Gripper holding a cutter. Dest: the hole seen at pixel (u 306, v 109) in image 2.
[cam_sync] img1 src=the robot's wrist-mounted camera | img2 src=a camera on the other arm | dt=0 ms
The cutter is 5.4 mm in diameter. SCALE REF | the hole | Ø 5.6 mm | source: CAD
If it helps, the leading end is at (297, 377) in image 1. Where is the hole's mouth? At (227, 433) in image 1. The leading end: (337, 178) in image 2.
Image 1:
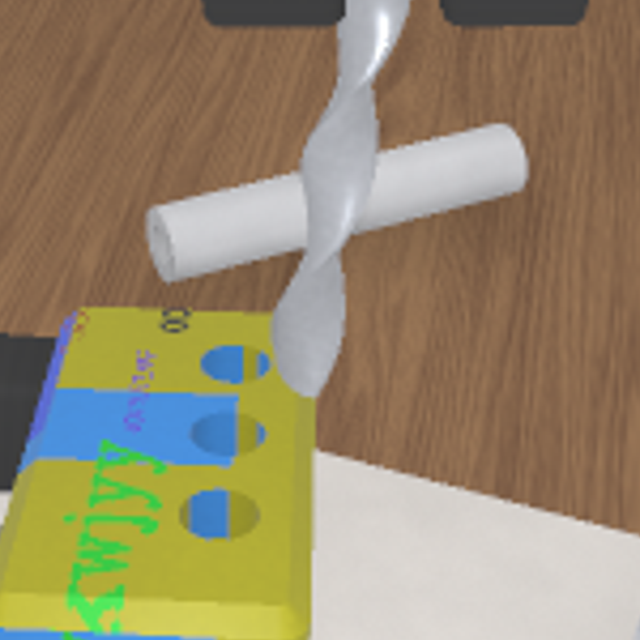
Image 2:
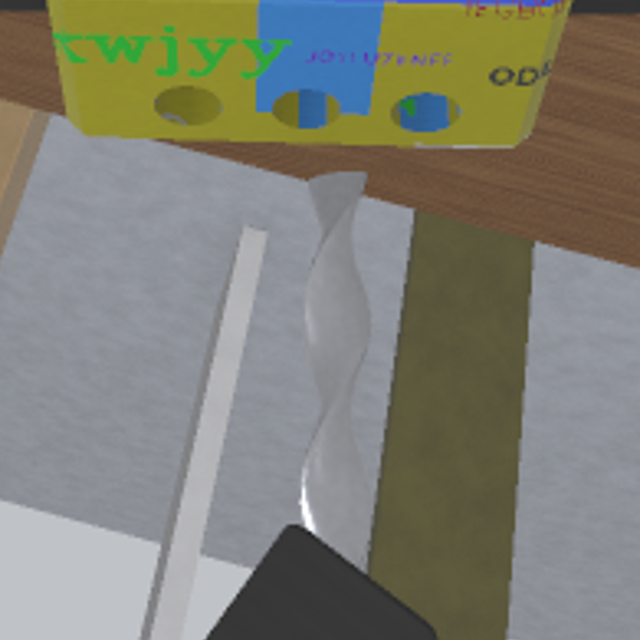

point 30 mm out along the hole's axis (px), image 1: (234, 55)
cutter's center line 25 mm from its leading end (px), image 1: (356, 73)
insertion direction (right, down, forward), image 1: [-0.02, 0.95, 0.31]
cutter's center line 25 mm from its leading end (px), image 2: (335, 505)
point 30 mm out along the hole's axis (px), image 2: (308, 491)
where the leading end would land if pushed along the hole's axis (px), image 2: (336, 144)
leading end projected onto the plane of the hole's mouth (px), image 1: (296, 415)

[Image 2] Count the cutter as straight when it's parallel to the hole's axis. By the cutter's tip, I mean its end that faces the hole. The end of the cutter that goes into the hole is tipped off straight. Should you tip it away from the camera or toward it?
away

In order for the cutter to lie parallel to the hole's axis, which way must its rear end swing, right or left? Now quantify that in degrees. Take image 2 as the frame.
right, 1.4 deg

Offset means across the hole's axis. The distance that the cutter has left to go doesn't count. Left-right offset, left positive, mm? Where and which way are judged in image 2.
-2.5 mm

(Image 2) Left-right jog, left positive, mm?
2.5 mm

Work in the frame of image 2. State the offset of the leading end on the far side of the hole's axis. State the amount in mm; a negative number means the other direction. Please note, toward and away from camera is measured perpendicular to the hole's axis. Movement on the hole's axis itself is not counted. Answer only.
5.1

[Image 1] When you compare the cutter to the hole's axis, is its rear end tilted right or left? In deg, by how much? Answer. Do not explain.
right, 7.9 deg

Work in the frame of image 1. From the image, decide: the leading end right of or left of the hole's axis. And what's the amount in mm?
right, 5.1 mm

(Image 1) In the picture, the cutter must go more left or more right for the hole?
More left
